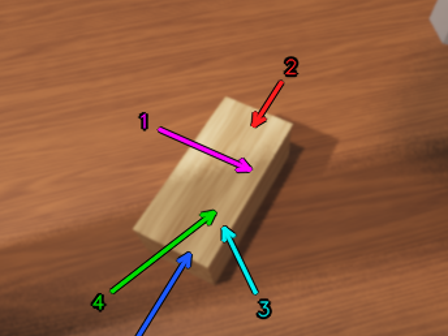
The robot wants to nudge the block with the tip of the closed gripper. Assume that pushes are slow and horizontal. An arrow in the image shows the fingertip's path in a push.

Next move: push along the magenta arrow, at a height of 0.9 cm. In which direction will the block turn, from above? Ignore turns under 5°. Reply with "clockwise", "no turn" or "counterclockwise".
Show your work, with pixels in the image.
The push goes from [159, 129] to [249, 169].
In the image, it goes mostly right.
The center of mass is at [220, 188].
The push's line passes above the center of mass.
Pushing right, above the center of mass, turns it clockwise.
Answer: clockwise
